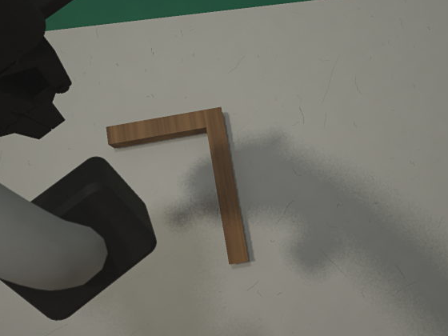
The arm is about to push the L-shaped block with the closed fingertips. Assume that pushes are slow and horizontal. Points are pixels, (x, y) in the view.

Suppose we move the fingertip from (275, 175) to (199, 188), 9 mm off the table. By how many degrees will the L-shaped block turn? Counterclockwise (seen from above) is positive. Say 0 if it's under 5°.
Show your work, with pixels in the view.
In the view, it goes mostly left.
The center of mass is at (198, 162).
The push's line passes below the center of mass.
Pushing left, below the center of mass, turns it clockwise.
Answer: -23
